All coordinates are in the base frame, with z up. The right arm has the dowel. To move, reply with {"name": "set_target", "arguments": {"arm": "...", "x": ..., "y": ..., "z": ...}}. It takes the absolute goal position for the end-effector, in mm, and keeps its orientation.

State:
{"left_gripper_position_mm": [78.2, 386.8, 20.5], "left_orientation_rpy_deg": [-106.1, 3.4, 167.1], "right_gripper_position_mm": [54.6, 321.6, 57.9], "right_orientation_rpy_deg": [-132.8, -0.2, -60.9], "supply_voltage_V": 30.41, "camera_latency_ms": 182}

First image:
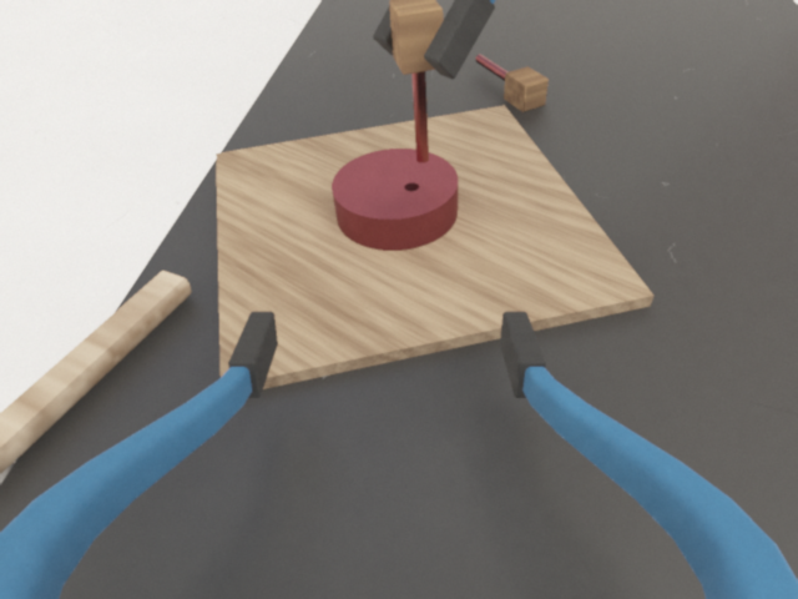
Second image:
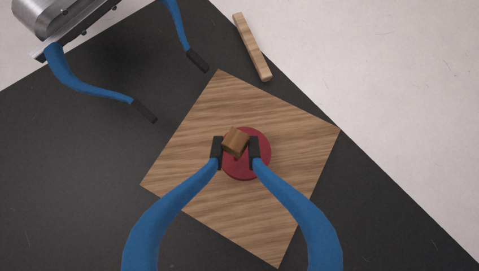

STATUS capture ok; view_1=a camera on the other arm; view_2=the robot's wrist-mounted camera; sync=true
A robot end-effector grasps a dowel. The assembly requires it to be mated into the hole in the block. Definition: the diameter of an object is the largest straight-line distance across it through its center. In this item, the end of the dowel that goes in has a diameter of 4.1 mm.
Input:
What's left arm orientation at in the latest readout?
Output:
[-106.1, 3.4, 167.1]

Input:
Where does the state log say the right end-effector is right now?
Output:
[54.6, 321.6, 57.9]
